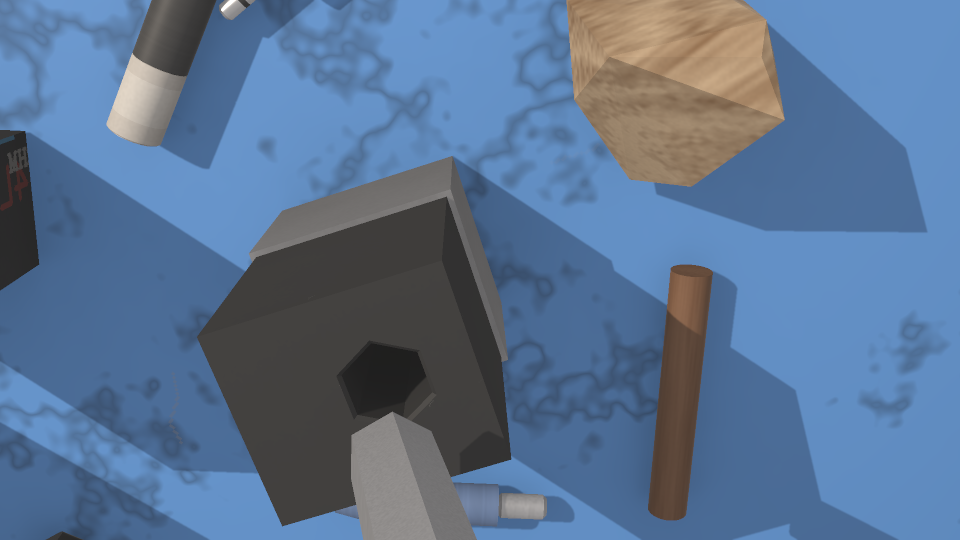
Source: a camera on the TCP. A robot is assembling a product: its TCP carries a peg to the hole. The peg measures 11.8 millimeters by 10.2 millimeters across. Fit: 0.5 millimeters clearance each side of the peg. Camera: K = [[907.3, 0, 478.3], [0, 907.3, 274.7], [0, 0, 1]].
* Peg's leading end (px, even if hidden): (390, 452)
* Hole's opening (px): (386, 385)
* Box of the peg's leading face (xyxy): [354, 416, 425, 487]
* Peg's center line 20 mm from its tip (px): (415, 533)
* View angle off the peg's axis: 27°
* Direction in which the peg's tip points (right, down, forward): [-0.23, -0.26, 0.94]
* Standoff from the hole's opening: 10.8 mm
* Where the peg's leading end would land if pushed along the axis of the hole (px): (396, 413)
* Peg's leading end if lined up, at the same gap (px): (379, 421)

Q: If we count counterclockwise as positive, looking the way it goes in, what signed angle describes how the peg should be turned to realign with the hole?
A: 21°

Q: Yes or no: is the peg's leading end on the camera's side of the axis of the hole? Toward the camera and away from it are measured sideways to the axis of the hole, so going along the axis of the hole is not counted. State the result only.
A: No

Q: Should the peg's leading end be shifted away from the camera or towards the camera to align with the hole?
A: Towards

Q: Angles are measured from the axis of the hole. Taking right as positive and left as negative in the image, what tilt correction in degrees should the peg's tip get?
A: 11°

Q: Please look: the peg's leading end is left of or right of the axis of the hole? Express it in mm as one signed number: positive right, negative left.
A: 2.0

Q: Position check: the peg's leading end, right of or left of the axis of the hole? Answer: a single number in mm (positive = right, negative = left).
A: 2.0

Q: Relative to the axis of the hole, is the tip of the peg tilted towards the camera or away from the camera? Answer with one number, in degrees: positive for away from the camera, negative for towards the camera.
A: 5
